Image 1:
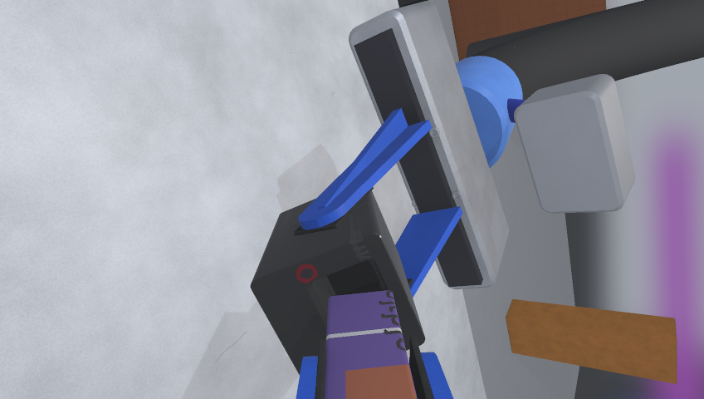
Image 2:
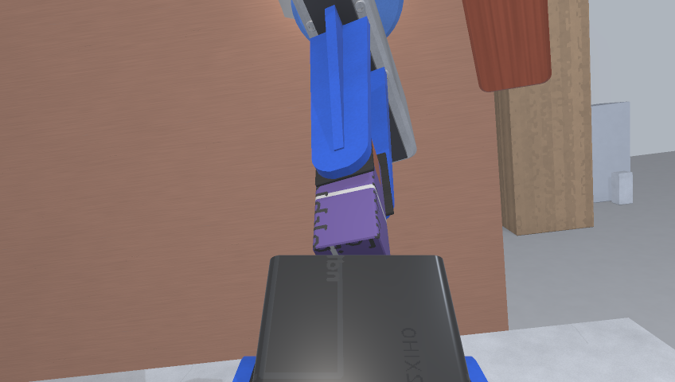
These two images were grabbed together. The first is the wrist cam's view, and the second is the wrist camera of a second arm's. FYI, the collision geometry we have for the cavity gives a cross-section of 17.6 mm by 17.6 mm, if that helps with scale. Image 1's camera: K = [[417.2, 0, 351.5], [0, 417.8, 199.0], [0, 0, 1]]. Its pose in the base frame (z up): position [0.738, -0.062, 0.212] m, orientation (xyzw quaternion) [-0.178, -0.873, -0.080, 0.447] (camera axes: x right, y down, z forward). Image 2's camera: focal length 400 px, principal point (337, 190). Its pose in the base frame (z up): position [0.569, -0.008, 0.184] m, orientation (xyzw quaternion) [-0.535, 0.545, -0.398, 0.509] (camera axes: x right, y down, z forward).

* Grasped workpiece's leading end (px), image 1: (363, 320)
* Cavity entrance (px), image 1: (352, 299)
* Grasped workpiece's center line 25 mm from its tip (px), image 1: (369, 389)
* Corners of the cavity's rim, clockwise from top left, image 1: (310, 284), (369, 261), (392, 312), (336, 334)
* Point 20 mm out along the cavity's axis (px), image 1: (354, 344)
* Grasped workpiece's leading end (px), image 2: (353, 262)
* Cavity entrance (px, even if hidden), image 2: (367, 289)
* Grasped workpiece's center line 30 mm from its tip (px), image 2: (351, 180)
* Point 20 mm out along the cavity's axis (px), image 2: (363, 226)
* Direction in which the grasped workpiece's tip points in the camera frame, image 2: [0.00, 0.71, -0.70]
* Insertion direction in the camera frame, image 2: [0.00, 0.71, -0.70]
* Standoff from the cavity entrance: 6.9 mm
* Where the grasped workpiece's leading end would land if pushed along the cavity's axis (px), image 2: (354, 285)
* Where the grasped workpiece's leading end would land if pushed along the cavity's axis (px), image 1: (361, 306)

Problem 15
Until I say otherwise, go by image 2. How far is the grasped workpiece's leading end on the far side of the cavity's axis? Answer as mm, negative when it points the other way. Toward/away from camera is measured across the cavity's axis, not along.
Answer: -1.7

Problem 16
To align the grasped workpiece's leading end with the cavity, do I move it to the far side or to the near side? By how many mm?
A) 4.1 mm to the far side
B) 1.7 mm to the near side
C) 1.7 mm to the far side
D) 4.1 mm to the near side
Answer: C

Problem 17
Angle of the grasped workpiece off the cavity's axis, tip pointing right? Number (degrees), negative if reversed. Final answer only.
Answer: 0

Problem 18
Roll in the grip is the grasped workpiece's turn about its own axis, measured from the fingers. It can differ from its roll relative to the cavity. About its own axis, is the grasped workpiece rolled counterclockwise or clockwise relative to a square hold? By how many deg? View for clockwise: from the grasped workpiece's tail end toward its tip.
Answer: Counterclockwise, 5°

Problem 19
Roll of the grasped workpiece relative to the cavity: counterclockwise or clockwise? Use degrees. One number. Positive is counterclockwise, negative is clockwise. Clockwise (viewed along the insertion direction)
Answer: -17

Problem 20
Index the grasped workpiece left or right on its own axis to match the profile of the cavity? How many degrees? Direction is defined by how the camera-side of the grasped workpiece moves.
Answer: Right, 17°

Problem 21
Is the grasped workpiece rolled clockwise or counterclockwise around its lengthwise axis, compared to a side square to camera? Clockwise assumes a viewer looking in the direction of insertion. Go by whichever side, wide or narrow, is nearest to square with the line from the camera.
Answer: Clockwise

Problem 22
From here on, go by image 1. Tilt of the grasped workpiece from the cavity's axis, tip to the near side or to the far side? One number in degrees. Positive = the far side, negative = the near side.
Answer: 0
